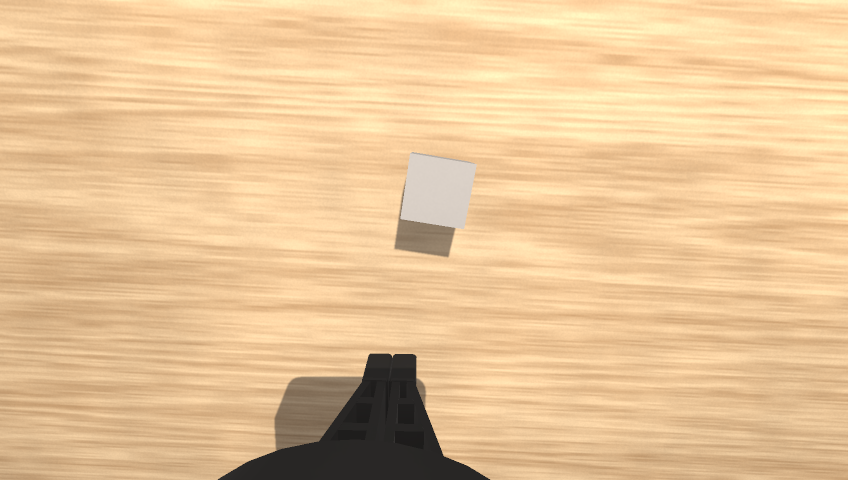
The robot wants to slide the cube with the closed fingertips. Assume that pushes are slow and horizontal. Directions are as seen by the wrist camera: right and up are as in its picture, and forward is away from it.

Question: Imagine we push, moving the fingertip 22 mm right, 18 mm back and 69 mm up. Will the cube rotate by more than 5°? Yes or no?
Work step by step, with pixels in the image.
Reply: The push goes from [392, 376] to [456, 184].
In the image, it goes mostly up.
The center of mass is at [436, 188].
The push's line passes right of the center of mass.
Pushing up, right of the center of mass, turns it counterclockwise.
Answer: Yes
